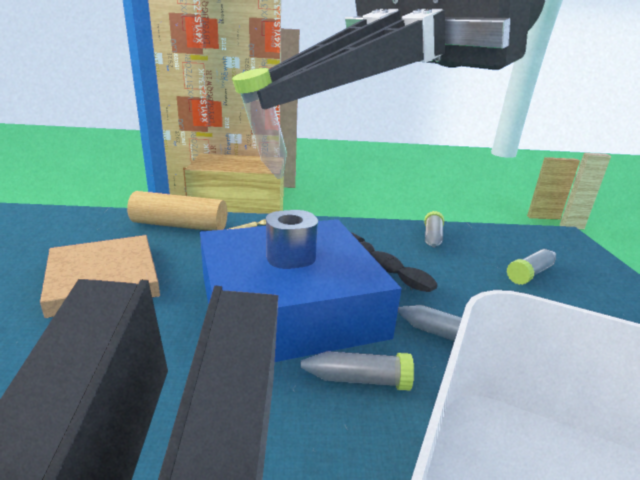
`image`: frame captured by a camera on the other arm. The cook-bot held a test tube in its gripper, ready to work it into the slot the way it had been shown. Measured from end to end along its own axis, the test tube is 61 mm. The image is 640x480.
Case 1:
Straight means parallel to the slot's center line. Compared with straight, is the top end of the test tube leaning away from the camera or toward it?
Toward

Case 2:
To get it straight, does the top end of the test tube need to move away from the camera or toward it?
Away

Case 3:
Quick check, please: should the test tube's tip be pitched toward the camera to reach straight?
Yes

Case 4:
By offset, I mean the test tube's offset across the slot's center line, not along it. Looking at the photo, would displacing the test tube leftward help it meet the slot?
No

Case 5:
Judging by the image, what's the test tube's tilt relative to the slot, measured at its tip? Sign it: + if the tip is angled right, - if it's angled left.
15°

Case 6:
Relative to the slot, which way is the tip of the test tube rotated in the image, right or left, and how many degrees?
Right, 15 degrees

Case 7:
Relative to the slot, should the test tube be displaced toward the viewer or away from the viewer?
Away from the viewer

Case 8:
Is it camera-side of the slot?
Yes.

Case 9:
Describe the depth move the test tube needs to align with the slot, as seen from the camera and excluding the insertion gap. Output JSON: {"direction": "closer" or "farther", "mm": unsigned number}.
{"direction": "farther", "mm": 4}
